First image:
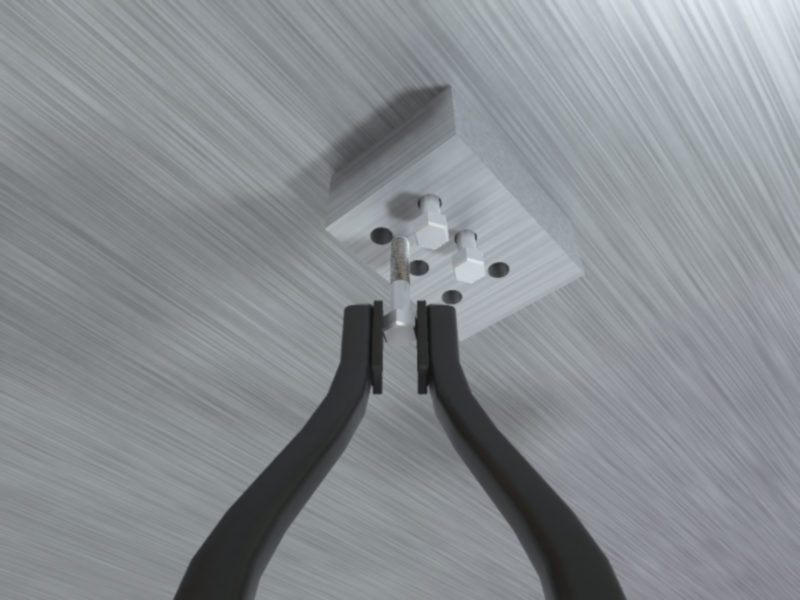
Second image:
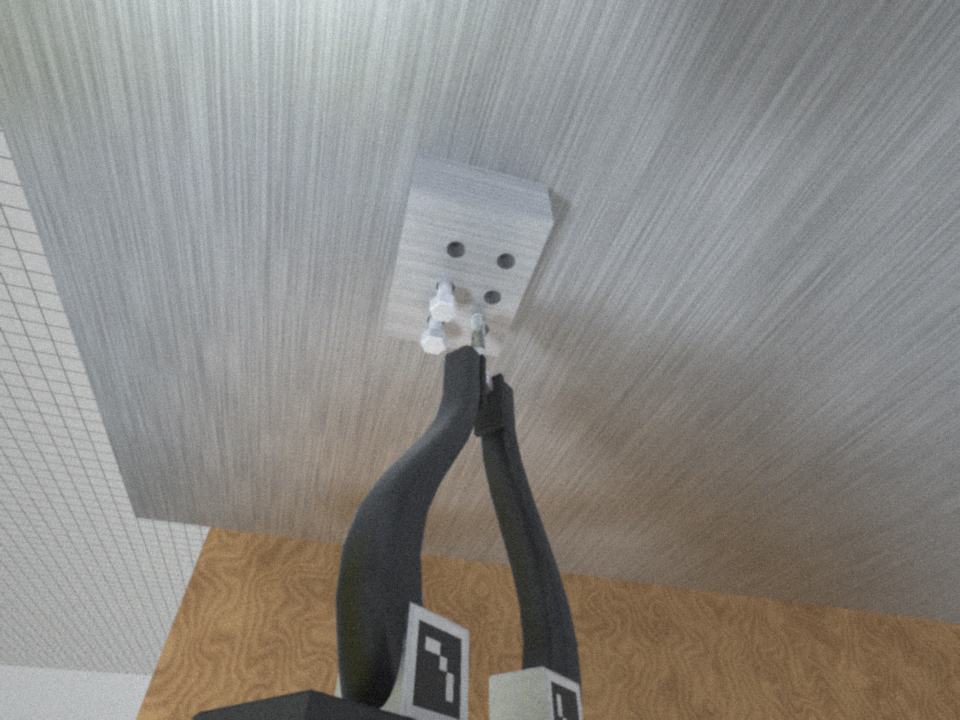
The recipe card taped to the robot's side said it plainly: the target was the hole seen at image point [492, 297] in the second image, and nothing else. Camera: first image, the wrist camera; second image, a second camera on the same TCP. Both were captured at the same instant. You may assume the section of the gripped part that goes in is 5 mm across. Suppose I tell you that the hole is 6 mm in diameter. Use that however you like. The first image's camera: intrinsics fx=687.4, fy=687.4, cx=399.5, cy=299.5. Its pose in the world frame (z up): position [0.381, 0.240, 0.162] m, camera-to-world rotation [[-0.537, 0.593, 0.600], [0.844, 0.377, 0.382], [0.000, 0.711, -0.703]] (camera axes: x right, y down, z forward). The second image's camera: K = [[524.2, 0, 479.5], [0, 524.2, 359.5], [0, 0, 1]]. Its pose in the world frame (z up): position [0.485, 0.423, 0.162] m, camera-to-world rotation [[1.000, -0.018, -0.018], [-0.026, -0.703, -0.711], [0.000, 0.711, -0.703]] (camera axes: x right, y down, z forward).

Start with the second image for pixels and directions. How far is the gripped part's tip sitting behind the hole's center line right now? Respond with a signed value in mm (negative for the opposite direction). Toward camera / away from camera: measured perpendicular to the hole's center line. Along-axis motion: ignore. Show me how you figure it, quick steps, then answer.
The second image: tip at [478, 318], hole at [492, 297]
The first image: tip at [400, 242], hole at [418, 268]
Let g be the gap along the axis, d the offset away from the second image's camera, and s the offset to the right in the second image
s ≈ -4.9 mm
In the second image it looks 7.1 mm out along the axis: 0.62 g + 0.78 d + 0.02 s = 7.1
In the first image it looks -6.8 mm out along the axis: 0.68 g - 0.42 d + 0.6 s = -6.8
Solving: g = 0.0 mm, d = 9.2 mm
=> +9.2

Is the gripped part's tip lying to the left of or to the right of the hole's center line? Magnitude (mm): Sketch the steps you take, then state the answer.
Tip at [478, 318], hole at [492, 297]
Gap along the axis ≈ 0.1 mm
Pushed straight in, it lands at [478, 318]
Its miss has a component of 14.4 px to the left
Scale that way ≈ 2.93 px/mm
Offset = 14.4 / 2.93 = 4.9 mm
=> 4.9 mm left
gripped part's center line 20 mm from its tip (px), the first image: [400, 296]
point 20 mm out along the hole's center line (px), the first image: [419, 321]
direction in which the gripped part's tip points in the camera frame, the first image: [0.00, -0.71, 0.70]
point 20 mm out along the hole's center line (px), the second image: [493, 338]
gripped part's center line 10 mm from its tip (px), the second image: [478, 338]
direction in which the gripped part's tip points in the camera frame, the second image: [0.00, -0.71, 0.70]
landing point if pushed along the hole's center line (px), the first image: [400, 242]
